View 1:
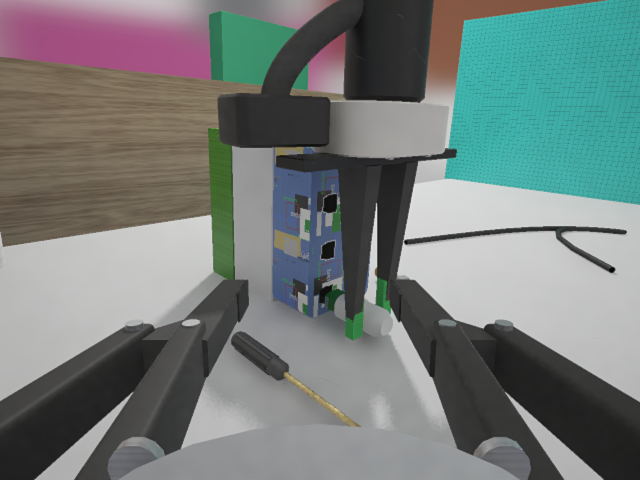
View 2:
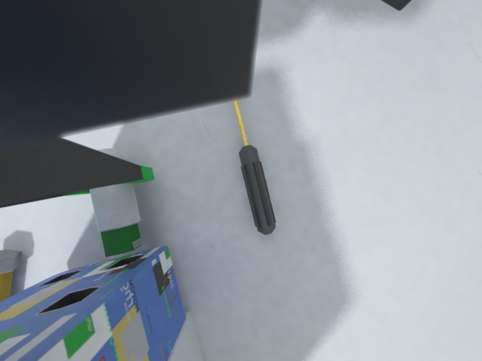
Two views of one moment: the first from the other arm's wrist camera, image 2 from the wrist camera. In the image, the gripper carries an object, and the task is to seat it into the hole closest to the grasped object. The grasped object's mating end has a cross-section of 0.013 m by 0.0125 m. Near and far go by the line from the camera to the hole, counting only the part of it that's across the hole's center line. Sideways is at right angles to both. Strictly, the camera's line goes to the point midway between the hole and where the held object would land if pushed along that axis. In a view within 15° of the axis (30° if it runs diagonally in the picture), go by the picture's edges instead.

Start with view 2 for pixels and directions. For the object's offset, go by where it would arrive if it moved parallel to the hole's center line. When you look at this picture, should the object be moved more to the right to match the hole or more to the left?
left
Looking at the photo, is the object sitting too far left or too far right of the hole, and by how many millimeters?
Too far right, 0.7 mm
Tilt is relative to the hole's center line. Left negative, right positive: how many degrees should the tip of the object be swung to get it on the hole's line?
2°
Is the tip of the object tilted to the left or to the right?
The tip is tilted to the left.
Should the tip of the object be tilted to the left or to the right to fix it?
The tip should be tilted to the right.
